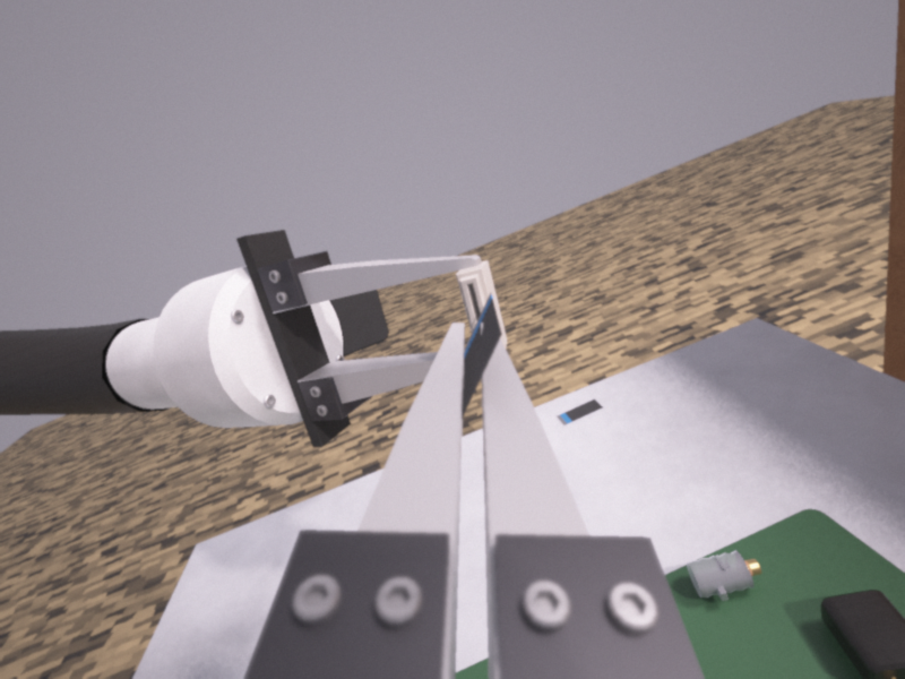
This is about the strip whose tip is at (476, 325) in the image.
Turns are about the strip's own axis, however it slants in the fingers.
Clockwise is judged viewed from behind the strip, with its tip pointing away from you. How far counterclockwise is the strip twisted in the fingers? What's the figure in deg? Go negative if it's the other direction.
-24
